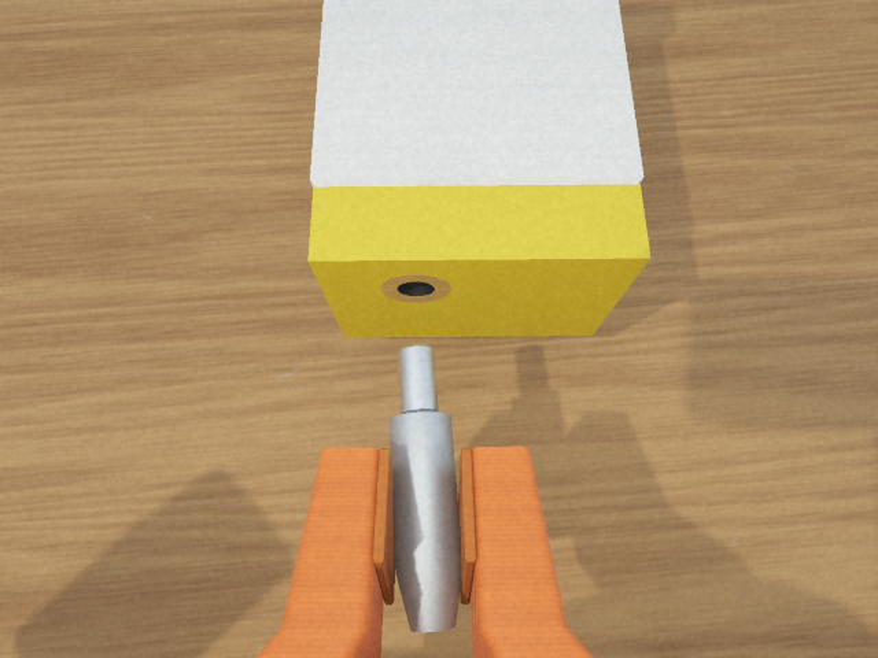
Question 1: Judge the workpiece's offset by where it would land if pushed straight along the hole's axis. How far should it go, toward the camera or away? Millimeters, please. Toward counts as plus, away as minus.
-4.1 mm
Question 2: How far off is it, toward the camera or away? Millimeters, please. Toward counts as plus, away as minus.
+4.1 mm
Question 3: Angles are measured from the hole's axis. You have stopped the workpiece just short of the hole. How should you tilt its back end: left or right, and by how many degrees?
Left, 4°
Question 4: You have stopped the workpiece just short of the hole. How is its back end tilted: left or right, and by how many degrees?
Right, 4°
